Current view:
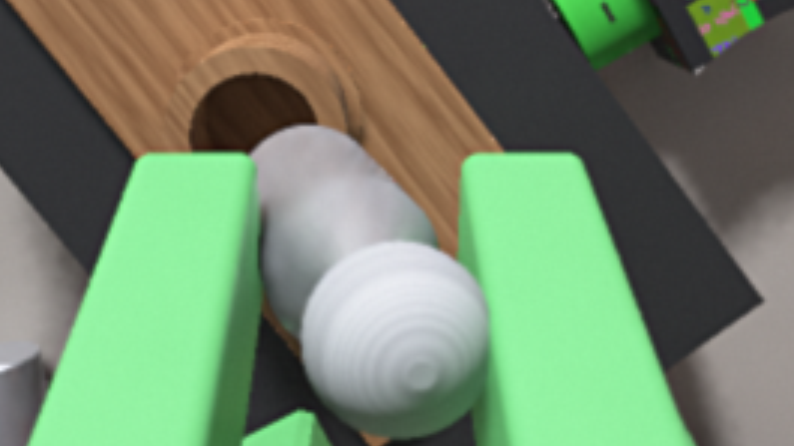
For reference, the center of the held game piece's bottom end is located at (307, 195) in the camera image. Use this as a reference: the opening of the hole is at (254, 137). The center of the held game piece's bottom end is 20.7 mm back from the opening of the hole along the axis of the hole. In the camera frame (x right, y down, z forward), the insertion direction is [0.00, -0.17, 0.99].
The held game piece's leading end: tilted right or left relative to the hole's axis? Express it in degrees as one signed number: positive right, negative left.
-11

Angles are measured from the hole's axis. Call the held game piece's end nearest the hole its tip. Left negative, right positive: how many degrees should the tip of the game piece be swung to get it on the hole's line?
11°

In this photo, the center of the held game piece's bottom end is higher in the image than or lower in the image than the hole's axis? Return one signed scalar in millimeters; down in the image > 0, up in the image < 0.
3

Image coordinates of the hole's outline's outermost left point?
(189, 137)

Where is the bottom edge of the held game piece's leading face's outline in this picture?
(307, 260)

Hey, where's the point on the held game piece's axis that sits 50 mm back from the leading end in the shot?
(398, 338)

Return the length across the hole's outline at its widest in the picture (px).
131 px

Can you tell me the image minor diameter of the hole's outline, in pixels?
128 px

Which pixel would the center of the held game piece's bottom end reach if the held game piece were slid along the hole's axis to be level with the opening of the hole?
(313, 161)
